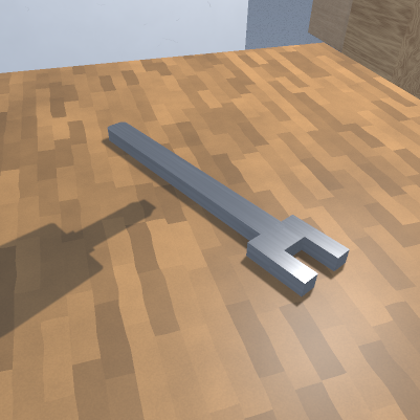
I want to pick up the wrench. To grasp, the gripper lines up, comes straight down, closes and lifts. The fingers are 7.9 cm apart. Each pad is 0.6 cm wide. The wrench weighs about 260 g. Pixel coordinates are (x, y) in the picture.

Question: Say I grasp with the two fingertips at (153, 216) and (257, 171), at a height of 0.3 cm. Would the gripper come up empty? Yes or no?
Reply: No
